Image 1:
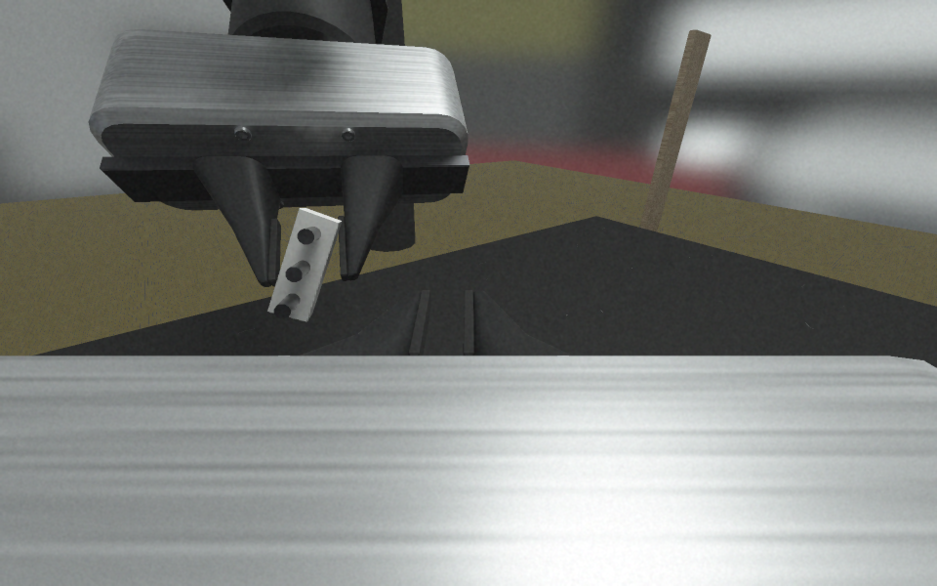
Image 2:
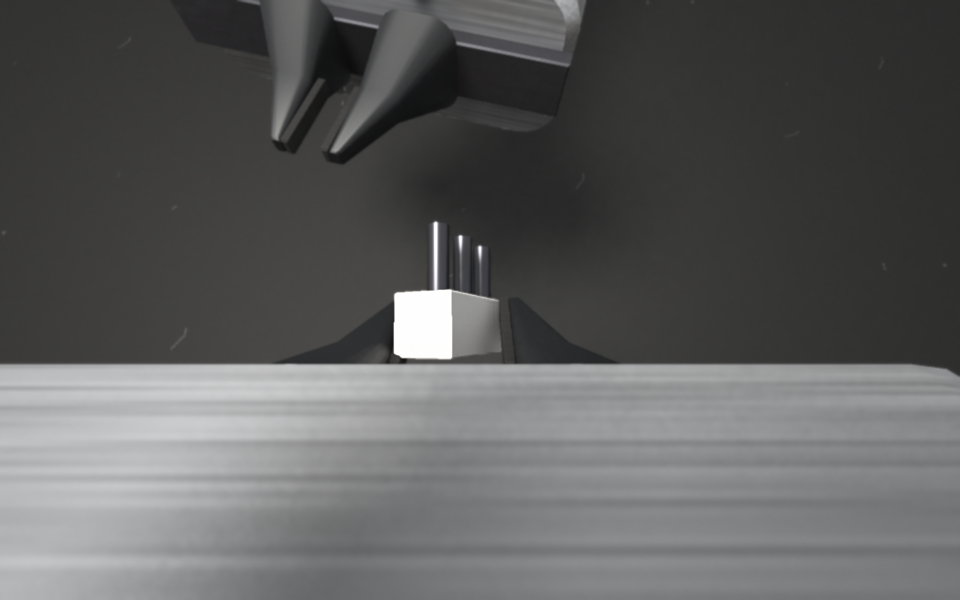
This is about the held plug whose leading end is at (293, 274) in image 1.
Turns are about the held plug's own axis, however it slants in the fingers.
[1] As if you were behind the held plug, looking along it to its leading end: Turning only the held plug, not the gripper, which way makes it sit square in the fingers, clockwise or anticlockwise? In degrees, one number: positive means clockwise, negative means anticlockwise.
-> 23
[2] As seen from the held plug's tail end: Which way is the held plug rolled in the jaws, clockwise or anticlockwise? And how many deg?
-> 23° anticlockwise
